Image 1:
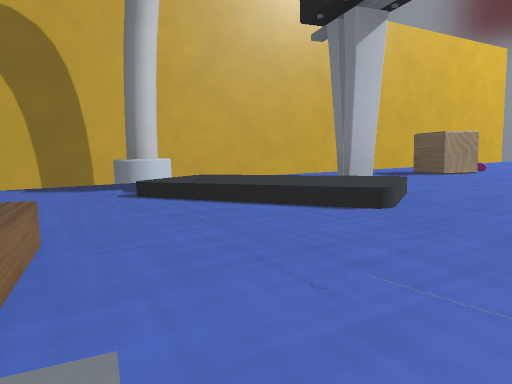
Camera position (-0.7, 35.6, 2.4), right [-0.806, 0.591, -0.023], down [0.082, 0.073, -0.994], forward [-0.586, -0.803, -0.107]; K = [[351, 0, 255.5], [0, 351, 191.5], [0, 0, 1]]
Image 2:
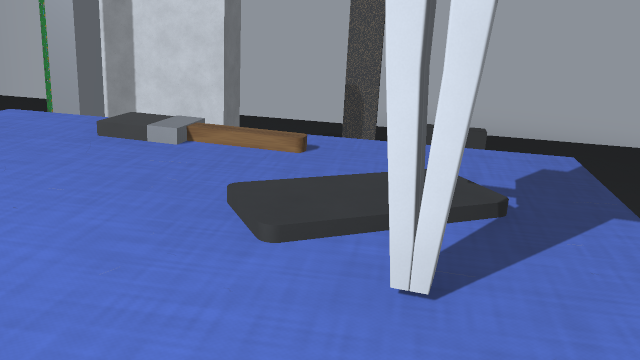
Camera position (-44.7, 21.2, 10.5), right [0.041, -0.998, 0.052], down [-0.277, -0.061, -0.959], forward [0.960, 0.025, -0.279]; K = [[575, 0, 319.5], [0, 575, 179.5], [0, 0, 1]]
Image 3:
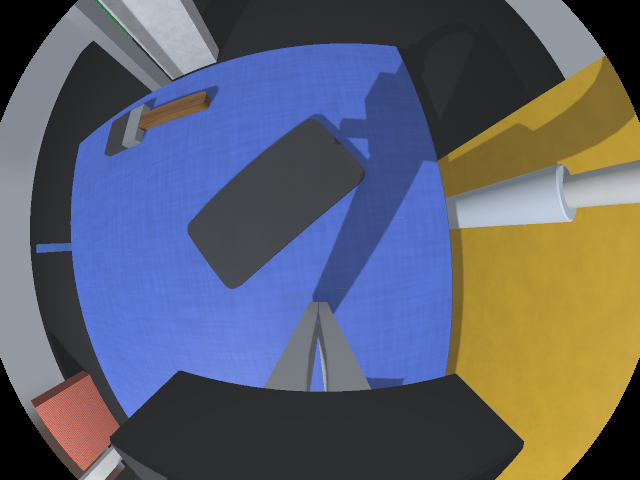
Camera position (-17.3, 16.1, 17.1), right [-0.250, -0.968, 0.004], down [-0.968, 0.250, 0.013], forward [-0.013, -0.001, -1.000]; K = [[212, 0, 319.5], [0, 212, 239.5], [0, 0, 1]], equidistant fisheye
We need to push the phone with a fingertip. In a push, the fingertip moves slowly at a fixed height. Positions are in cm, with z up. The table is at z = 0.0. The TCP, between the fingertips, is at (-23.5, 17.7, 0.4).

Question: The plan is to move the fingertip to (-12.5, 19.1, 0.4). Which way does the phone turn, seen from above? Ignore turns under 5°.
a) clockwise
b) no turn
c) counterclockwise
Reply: b
